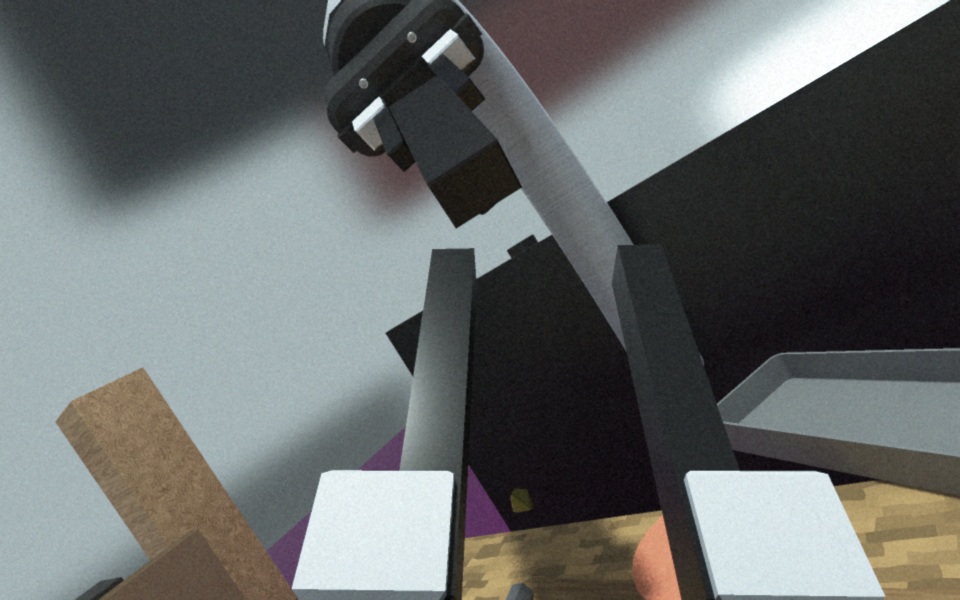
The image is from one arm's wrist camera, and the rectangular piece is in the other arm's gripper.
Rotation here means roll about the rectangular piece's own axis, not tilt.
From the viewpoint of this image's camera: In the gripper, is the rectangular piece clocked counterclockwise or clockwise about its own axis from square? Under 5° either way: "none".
clockwise
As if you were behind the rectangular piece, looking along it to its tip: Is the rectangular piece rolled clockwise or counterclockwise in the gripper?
counterclockwise
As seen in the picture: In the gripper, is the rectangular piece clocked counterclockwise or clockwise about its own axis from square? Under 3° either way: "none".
clockwise
